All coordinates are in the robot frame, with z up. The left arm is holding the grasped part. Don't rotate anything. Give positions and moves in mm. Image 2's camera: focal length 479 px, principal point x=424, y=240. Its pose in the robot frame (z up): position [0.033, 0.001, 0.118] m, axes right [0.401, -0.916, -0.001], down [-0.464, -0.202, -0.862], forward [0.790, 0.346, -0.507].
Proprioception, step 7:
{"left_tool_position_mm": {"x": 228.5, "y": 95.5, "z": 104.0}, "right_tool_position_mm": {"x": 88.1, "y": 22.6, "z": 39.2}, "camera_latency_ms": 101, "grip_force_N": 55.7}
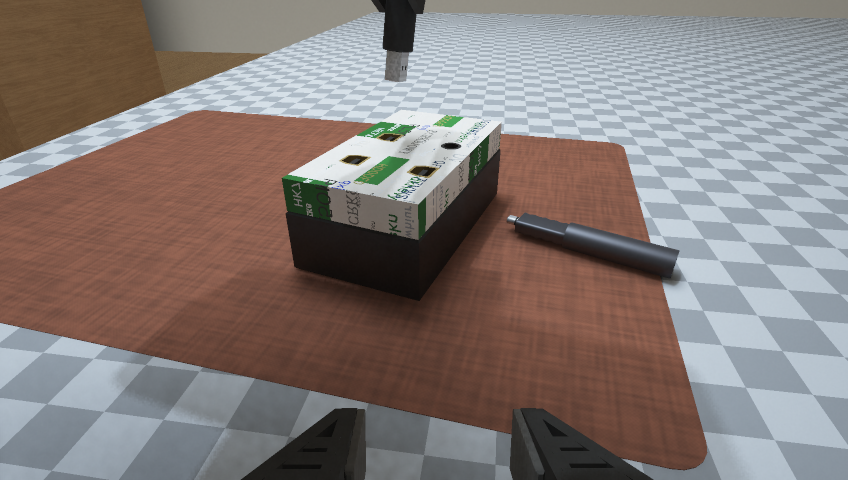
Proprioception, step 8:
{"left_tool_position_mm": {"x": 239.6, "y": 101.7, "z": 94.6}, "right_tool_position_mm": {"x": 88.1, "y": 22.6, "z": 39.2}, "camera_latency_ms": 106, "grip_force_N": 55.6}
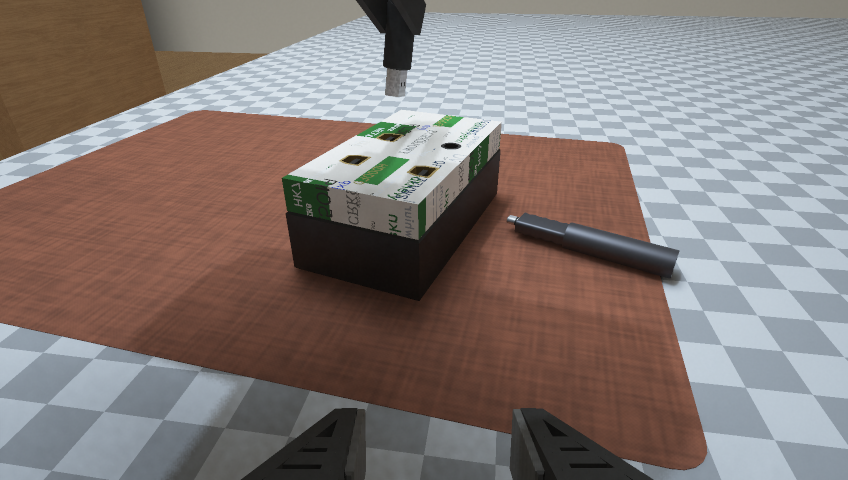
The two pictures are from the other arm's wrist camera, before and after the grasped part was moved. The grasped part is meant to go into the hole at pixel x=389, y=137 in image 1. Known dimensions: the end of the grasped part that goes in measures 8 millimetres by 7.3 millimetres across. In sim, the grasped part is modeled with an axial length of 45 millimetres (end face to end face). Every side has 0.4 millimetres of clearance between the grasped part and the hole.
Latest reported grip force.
55.6 N
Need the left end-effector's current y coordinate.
101.7 mm
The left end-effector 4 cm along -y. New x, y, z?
{"x": 239.6, "y": 61.7, "z": 94.6}
